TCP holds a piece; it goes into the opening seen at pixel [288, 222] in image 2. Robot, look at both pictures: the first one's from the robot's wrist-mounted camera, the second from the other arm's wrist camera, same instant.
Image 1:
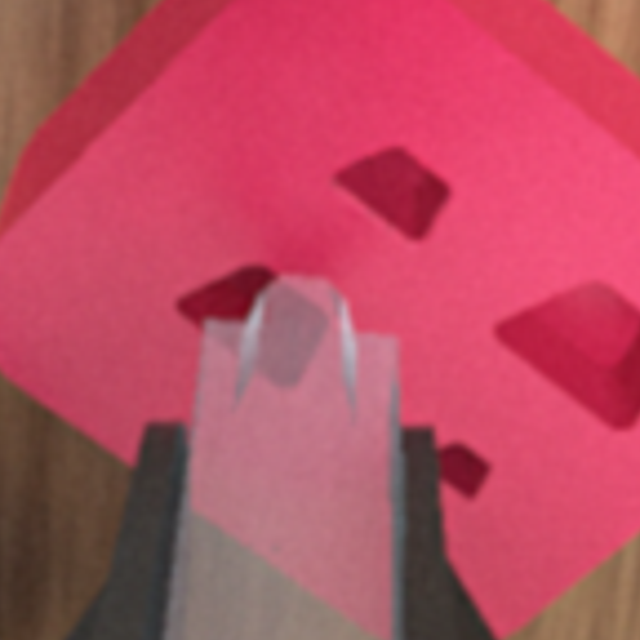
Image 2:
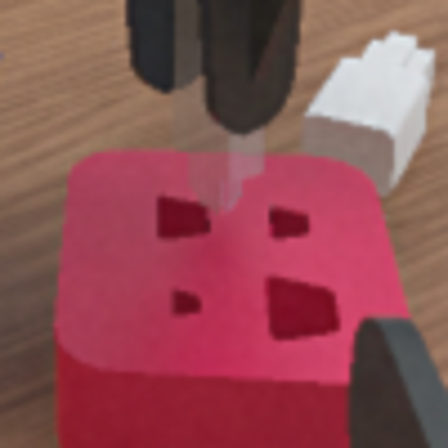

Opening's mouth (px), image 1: (398, 191)
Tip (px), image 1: (302, 295)
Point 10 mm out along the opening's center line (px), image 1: (401, 274)
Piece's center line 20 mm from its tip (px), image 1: (290, 494)
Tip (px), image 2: (217, 204)
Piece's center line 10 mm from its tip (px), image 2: (218, 144)
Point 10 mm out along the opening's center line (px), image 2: (290, 161)
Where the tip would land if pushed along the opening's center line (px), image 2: (217, 218)
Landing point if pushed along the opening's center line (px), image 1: (303, 276)
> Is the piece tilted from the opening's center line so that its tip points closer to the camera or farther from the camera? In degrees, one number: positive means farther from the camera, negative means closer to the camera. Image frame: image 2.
0
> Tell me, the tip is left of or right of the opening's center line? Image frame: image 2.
Left
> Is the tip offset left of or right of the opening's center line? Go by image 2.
Left
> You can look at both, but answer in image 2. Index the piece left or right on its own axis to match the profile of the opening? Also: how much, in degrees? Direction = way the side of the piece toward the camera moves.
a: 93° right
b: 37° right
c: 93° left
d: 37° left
d
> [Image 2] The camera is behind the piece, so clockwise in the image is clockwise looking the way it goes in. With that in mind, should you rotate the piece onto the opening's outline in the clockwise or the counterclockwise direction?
Rotate it in the clockwise direction.
